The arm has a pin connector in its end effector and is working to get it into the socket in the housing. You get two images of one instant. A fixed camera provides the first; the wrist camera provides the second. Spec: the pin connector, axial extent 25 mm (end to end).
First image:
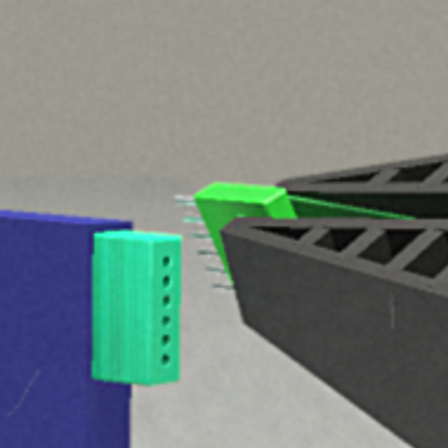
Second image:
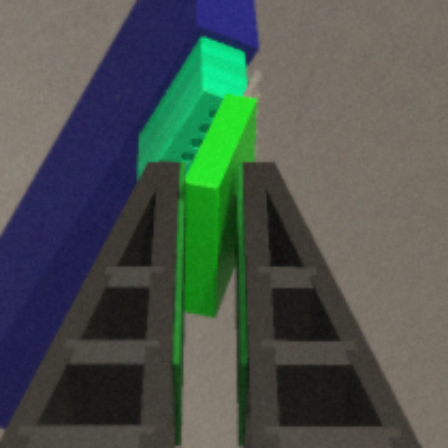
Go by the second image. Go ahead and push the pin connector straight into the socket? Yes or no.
No. Swing the pin connector's tail end 16° to the right and 11° away from the viewer, pivoting on its tip. Roll it 27° clockwise, as seen from its tail end. Shift the pin connector 7.8 mm to the left and 5.6 mm away from the viewer. Then push it straight in.

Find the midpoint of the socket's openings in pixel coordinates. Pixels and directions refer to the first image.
(166, 311)

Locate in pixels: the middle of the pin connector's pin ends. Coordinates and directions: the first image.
(196, 243)

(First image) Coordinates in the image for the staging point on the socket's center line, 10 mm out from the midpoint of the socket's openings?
(226, 318)

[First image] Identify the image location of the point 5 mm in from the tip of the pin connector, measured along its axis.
(216, 245)

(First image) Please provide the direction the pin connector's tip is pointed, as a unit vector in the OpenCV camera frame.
[-0.58, -0.06, 0.81]

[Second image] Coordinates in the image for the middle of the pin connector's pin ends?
(255, 120)

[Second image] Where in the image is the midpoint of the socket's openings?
(191, 150)

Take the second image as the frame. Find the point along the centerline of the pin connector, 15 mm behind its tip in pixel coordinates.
(224, 194)

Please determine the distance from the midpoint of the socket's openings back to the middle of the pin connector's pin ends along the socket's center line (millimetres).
1.4 mm

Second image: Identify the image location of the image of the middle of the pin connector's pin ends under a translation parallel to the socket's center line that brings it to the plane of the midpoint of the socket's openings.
(254, 112)

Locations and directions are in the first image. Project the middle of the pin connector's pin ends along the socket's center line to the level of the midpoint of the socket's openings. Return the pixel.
(188, 242)
